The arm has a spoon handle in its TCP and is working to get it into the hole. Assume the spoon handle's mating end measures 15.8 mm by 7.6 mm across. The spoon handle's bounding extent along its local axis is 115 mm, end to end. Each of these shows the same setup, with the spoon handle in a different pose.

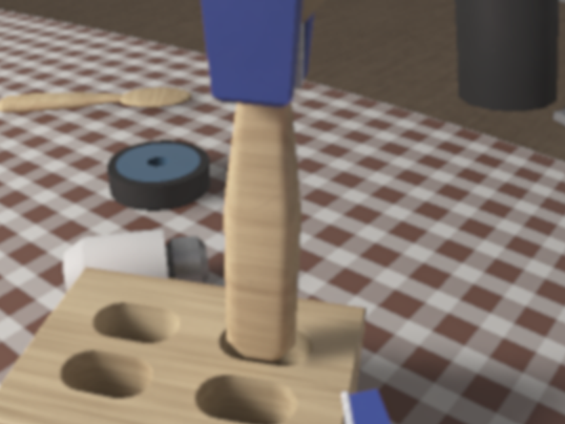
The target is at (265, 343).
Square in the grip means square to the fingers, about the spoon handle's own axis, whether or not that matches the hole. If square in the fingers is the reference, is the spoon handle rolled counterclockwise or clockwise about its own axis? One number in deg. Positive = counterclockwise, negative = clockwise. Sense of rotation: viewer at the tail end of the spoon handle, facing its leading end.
0
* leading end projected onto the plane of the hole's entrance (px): (261, 353)
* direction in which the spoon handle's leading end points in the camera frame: [-0.01, 0.84, 0.55]

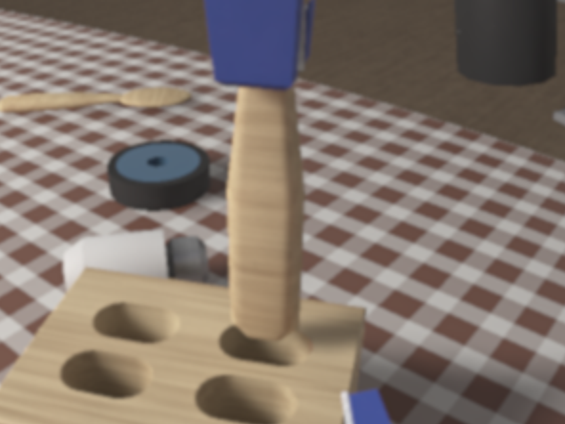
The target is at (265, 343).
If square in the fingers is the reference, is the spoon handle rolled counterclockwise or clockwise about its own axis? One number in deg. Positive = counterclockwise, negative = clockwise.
0
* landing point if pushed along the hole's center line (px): (265, 343)
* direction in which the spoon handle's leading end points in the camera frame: [0.00, 0.82, 0.58]

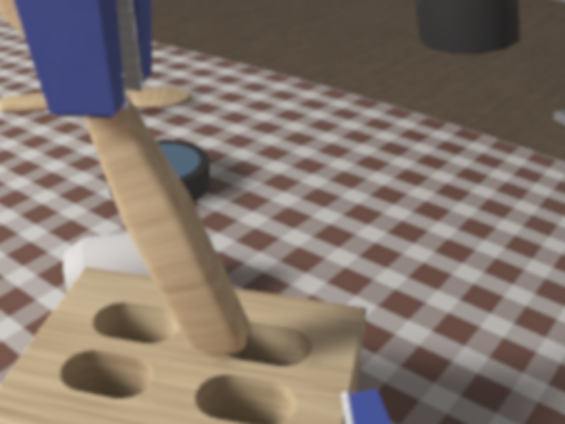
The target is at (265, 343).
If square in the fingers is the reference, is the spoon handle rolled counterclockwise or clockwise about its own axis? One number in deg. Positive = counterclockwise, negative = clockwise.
1
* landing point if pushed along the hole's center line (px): (226, 356)
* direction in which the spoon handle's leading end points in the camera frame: [0.36, 0.81, 0.46]

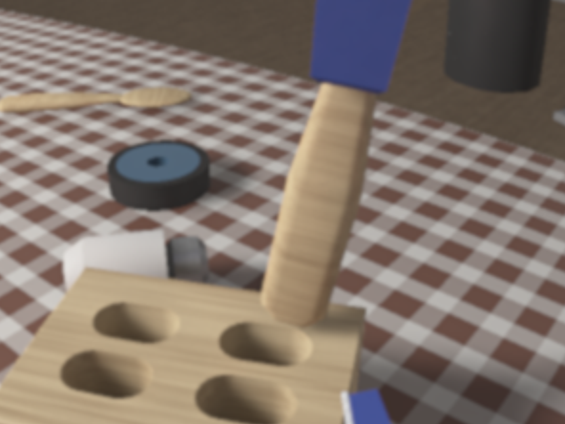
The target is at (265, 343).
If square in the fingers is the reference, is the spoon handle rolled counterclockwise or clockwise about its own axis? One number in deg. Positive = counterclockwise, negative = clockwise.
0
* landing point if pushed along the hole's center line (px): (289, 329)
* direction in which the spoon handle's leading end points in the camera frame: [-0.17, 0.78, 0.60]

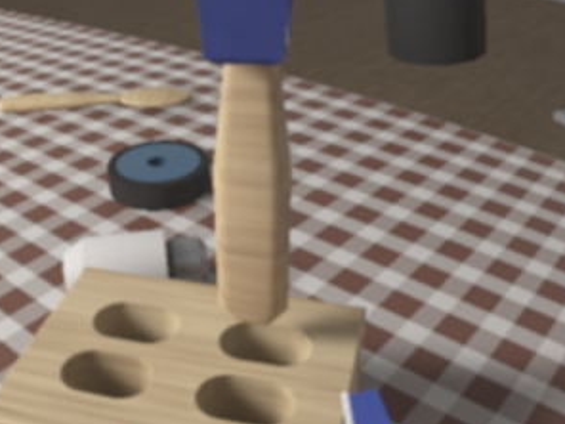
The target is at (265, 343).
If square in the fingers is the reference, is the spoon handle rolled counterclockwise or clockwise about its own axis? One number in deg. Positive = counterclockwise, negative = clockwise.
-8
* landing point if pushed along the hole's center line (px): (253, 341)
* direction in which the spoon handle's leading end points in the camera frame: [0.00, 0.82, 0.58]

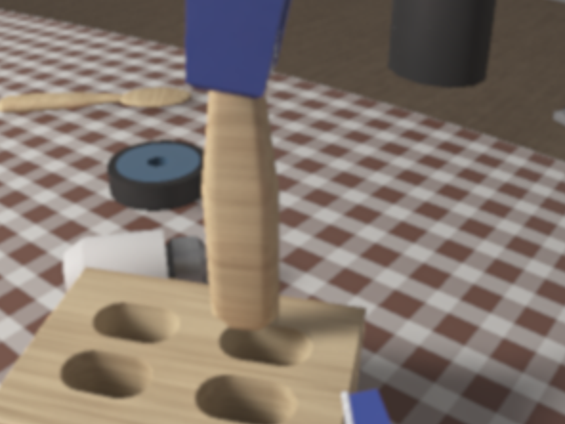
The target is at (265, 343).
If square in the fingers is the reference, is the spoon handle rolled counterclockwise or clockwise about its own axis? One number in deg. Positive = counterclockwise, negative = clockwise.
0
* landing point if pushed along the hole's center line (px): (246, 332)
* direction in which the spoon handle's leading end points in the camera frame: [0.01, 0.78, 0.62]

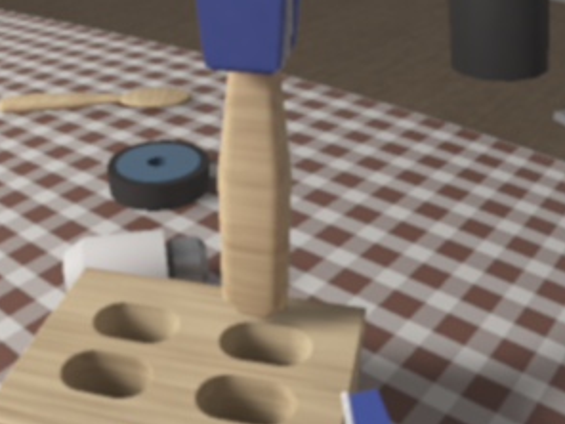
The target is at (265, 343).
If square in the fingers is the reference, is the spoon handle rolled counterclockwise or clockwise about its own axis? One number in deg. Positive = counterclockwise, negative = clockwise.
-2
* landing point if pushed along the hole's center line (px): (255, 320)
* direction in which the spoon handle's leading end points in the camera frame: [0.00, 0.82, 0.58]

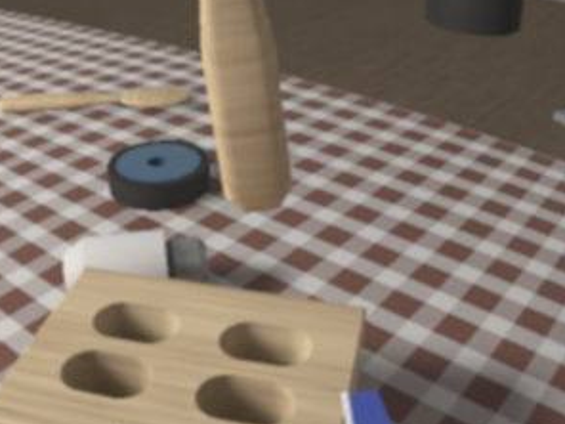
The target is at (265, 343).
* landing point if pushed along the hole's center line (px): (260, 295)
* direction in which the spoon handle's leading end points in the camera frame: [0.13, 0.85, 0.51]
